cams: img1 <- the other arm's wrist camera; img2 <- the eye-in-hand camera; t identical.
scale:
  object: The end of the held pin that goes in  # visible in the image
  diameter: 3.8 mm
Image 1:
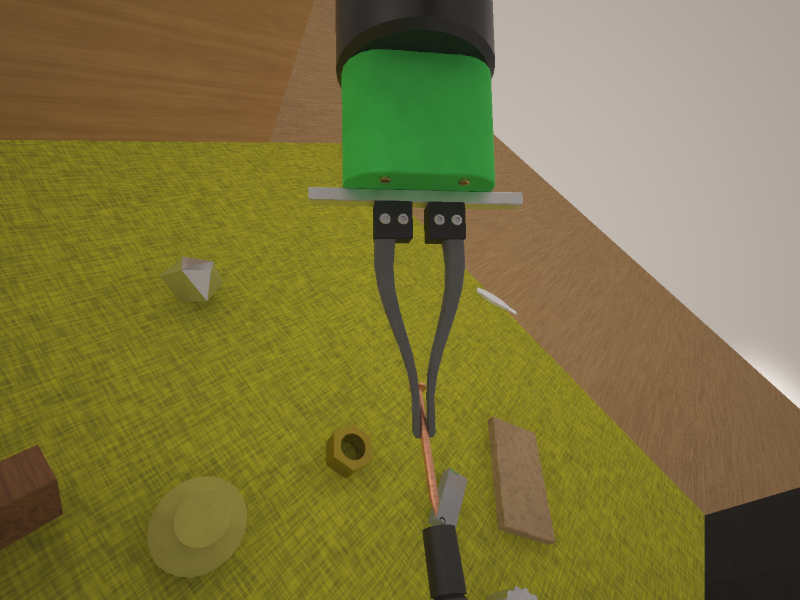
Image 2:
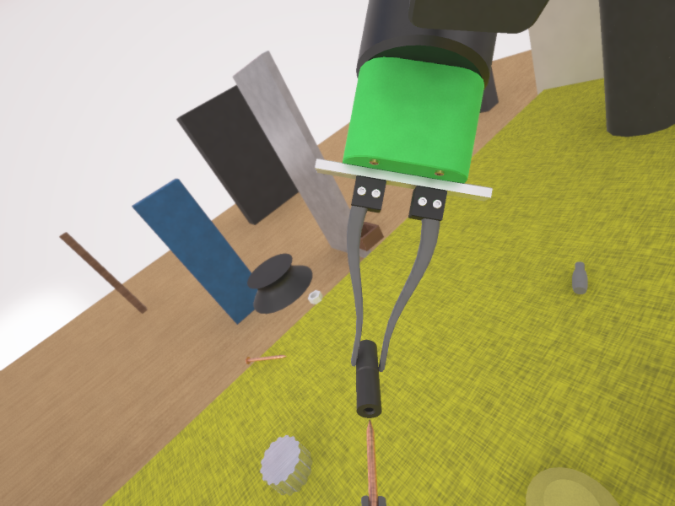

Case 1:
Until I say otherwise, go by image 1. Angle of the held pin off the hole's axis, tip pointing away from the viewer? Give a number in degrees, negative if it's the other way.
0.0
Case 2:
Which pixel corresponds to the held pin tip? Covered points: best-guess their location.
(436, 516)
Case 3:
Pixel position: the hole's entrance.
(438, 529)
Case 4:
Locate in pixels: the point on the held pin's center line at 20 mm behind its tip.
(428, 463)
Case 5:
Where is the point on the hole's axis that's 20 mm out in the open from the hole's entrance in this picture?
(430, 474)
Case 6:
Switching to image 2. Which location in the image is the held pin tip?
(369, 419)
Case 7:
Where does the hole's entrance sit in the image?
(369, 411)
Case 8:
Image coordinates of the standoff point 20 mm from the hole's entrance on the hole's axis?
(371, 453)
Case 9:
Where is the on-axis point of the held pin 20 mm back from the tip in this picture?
(371, 464)
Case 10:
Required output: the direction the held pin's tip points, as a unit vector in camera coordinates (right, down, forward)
[0.04, -0.56, 0.83]
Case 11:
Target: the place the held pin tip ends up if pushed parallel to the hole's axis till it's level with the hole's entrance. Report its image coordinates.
(369, 411)
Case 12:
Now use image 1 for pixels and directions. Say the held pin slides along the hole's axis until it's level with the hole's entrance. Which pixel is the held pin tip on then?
(438, 529)
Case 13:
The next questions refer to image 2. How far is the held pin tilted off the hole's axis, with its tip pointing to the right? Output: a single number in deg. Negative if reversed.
0.0
